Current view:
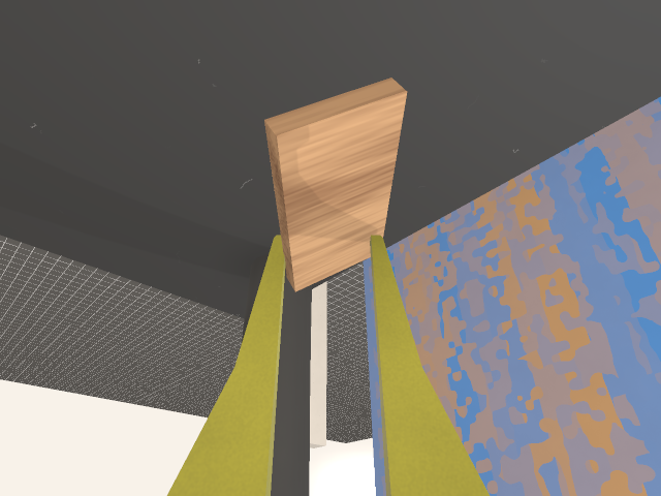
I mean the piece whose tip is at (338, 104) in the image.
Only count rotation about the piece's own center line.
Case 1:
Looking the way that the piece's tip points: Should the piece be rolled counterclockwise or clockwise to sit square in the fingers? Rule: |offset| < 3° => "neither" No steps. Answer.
Counterclockwise

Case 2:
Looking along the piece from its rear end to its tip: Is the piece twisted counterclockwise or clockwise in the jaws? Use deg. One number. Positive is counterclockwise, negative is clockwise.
-29

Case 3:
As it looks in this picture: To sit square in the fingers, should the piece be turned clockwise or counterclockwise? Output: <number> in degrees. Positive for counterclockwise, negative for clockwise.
-29
